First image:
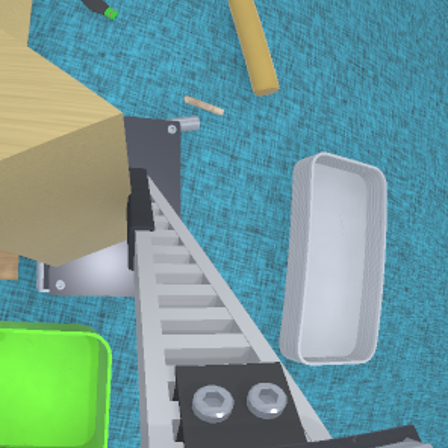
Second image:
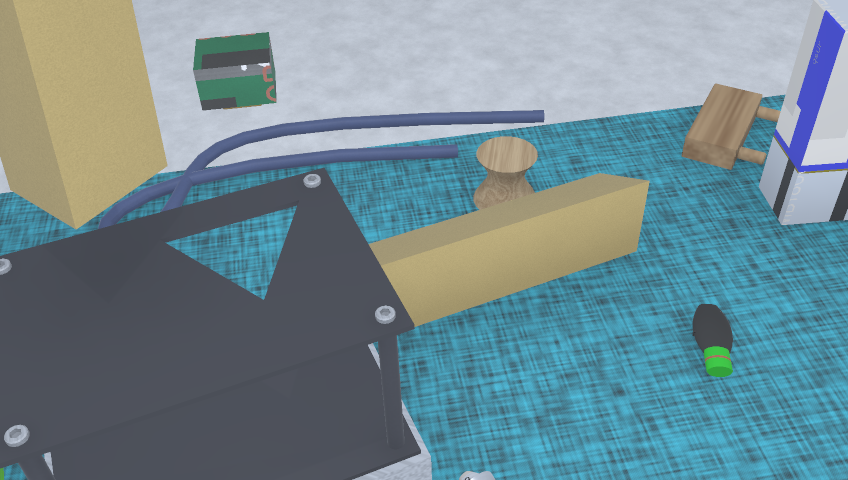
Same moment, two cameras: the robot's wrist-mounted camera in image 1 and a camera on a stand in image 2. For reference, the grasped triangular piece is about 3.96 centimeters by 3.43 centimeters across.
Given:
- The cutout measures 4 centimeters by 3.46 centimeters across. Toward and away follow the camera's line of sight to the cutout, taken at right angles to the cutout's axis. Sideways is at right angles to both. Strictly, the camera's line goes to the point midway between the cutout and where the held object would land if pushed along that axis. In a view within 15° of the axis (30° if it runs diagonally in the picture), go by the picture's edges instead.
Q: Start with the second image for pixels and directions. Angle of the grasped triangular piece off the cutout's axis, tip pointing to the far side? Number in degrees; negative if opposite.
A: -16

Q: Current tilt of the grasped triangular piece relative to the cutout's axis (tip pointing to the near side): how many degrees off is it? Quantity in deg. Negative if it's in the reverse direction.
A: +16

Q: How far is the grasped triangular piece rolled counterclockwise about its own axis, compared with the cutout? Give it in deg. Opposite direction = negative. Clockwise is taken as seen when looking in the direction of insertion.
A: -8

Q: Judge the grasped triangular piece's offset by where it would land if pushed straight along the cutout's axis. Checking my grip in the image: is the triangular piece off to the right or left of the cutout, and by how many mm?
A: Left, 33.7 mm

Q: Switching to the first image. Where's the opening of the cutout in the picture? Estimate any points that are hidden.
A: [97, 169]

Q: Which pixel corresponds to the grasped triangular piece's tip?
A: [87, 229]

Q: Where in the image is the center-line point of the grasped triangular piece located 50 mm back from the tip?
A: [69, 208]

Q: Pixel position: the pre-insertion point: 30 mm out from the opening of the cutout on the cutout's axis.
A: [109, 156]

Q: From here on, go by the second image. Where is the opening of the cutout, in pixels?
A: [241, 244]

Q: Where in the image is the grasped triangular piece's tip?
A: [86, 193]

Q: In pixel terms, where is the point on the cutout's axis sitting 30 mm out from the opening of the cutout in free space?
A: [221, 155]

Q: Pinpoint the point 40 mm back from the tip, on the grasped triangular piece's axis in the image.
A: [43, 33]

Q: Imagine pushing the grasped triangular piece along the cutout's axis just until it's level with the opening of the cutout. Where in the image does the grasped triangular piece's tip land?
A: [111, 261]

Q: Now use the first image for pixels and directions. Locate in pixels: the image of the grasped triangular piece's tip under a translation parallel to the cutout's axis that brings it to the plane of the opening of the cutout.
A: [80, 232]

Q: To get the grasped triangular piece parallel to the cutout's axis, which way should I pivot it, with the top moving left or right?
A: Right

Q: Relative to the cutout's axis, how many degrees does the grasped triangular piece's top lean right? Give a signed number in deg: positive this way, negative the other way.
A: -16
